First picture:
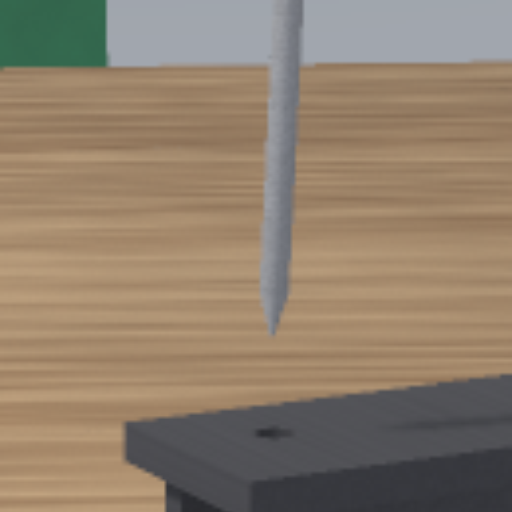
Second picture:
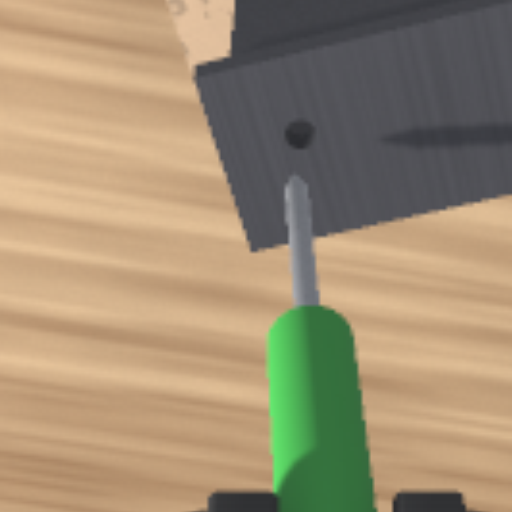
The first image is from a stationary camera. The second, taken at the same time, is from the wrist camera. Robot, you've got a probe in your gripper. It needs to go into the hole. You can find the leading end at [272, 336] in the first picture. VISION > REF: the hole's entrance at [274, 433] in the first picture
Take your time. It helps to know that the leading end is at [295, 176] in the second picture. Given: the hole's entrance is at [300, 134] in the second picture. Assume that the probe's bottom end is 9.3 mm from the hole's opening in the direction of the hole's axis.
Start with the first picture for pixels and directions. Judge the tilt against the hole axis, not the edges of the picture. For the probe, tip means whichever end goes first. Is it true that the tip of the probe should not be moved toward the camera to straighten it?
Yes

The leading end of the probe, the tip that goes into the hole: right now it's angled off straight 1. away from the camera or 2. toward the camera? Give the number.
2

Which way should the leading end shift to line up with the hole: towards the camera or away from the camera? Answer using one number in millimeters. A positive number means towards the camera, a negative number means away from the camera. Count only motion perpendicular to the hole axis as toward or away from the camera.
-0.7
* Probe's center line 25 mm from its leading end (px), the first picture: [285, 60]
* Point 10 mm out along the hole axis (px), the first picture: [275, 327]
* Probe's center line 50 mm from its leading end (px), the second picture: [315, 397]
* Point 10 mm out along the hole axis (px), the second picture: [299, 174]
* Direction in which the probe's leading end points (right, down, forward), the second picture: [-0.06, -0.62, 0.78]
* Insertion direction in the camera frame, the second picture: [0.00, -0.67, 0.74]
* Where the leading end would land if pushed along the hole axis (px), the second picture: [296, 139]
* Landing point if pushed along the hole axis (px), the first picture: [270, 435]

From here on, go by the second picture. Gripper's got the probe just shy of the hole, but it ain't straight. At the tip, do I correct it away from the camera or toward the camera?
Toward

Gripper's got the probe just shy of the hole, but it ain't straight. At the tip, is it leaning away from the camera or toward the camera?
Away
